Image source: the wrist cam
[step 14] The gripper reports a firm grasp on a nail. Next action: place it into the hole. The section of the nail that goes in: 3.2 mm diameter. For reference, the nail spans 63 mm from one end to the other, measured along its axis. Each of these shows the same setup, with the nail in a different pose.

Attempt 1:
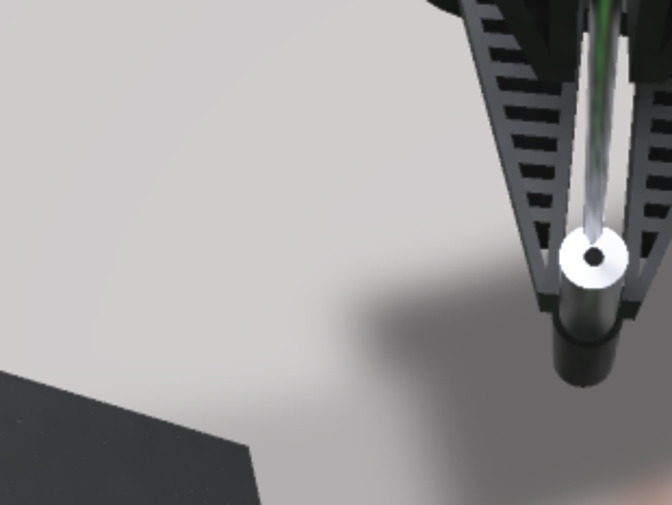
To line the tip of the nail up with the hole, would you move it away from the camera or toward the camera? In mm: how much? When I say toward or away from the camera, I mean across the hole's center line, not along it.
toward, 2 mm
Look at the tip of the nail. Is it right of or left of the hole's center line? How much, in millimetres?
0 mm
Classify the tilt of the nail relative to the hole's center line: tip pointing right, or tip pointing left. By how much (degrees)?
right, 1°

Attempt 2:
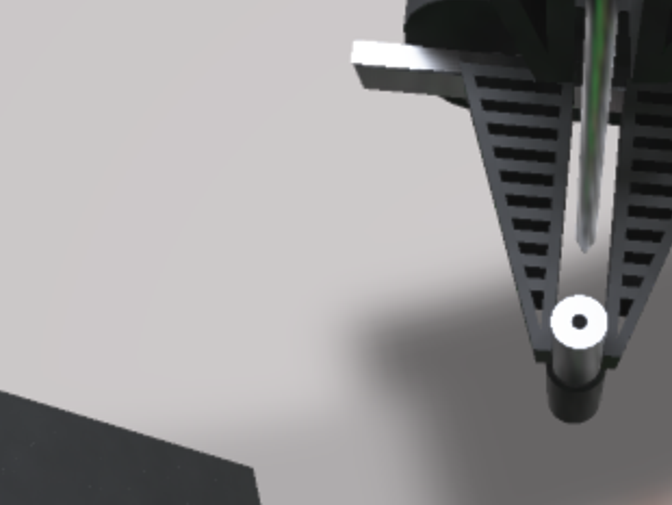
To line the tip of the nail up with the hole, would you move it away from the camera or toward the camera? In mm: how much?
0 mm
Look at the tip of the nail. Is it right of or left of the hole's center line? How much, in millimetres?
0 mm
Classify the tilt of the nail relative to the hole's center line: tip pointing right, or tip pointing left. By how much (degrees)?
0°

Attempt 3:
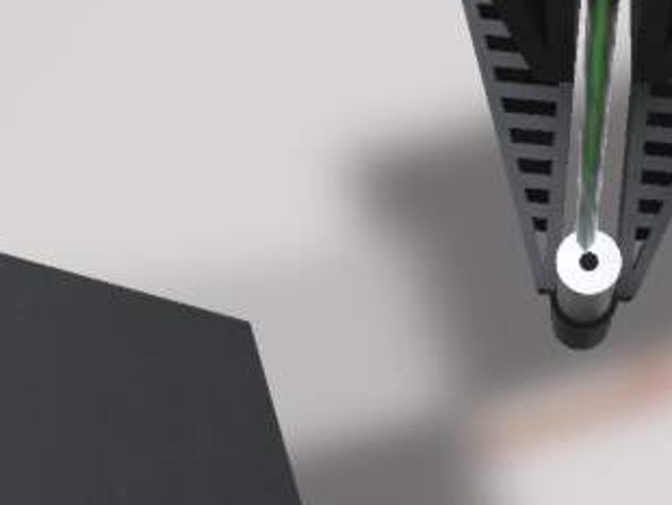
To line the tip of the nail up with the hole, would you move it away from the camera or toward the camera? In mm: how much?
away, 1 mm
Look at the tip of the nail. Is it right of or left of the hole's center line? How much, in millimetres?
left, 1 mm

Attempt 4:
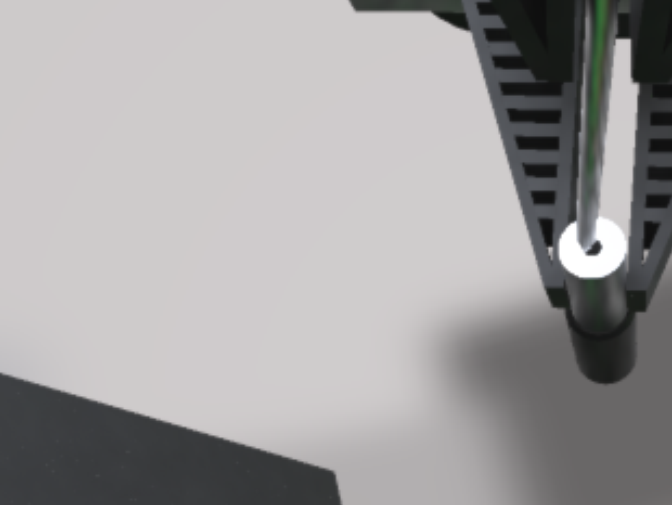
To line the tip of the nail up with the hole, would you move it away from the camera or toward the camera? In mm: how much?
away, 2 mm
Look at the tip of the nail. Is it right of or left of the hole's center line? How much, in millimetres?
left, 1 mm
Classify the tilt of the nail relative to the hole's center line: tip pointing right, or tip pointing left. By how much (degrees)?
left, 6°
